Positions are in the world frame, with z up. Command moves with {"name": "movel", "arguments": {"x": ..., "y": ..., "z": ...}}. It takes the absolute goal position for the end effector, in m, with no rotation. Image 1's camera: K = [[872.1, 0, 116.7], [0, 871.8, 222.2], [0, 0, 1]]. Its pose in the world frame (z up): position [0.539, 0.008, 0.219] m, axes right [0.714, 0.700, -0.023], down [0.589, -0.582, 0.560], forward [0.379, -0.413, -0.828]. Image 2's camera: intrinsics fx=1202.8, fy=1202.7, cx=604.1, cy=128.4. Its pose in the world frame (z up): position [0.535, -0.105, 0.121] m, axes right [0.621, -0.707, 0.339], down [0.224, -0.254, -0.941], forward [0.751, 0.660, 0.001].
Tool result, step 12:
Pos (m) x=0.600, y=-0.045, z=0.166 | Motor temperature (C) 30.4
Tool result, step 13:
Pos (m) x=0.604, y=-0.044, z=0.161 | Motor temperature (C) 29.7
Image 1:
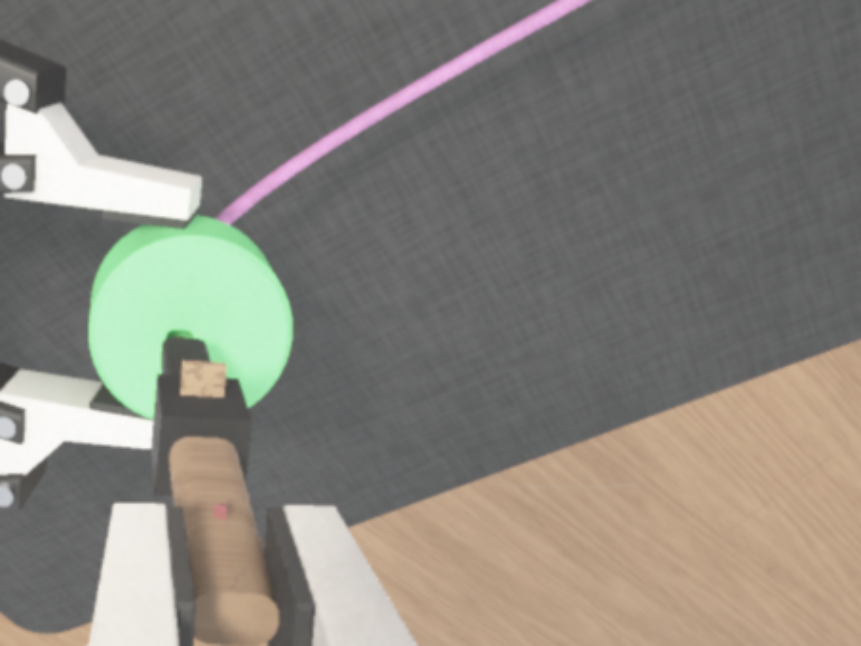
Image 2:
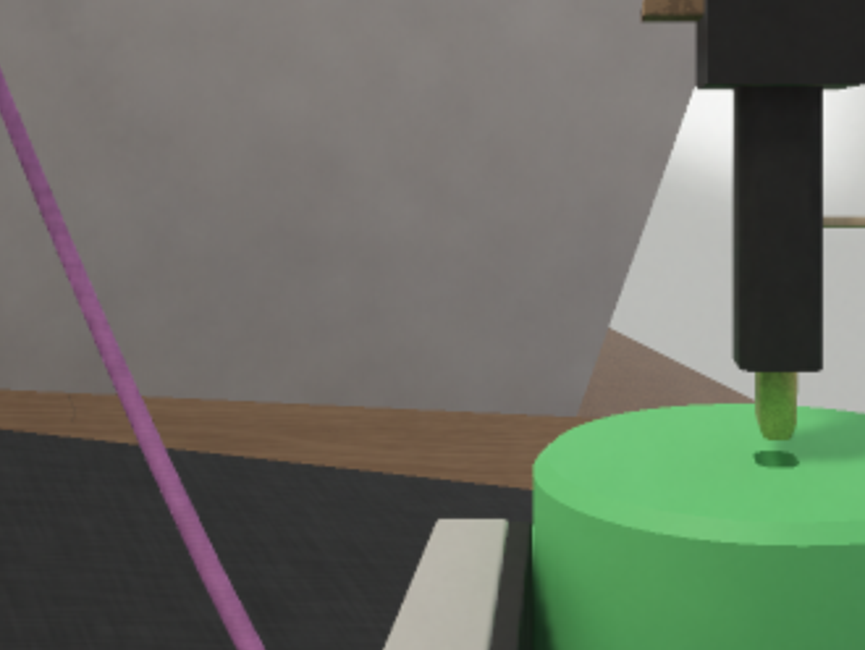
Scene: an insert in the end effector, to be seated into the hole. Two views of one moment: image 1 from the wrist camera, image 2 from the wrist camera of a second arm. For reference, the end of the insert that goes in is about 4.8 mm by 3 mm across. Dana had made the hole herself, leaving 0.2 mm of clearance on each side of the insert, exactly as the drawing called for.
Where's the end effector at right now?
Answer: x=0.604, y=-0.044, z=0.161
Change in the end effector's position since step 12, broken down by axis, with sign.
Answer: x=0.004, y=0.001, z=-0.005
